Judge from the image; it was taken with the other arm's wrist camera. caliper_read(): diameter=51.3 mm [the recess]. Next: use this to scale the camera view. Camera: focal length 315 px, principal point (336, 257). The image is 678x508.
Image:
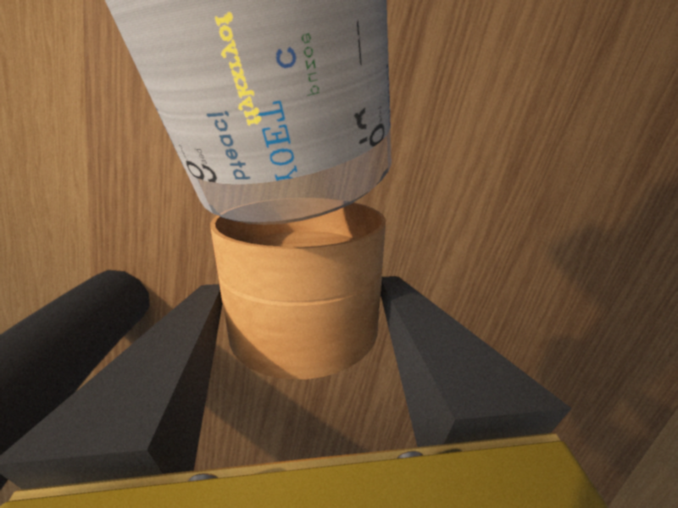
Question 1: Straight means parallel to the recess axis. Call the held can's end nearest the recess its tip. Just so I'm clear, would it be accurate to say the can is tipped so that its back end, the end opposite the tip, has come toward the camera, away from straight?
Yes
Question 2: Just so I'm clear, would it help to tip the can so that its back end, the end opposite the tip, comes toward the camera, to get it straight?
No
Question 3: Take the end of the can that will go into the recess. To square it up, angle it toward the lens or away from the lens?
Toward the lens
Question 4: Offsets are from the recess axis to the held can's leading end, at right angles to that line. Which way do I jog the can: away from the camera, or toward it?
away
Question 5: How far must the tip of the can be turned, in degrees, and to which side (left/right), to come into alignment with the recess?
10 degrees, left
